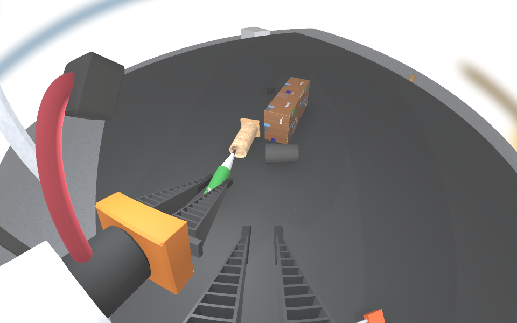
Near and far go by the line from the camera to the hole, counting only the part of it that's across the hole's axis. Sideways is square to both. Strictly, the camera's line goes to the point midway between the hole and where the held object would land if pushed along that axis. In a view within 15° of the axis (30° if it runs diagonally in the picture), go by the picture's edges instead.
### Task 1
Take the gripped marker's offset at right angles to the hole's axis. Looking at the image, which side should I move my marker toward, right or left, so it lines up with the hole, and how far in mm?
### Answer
Right, 4 mm
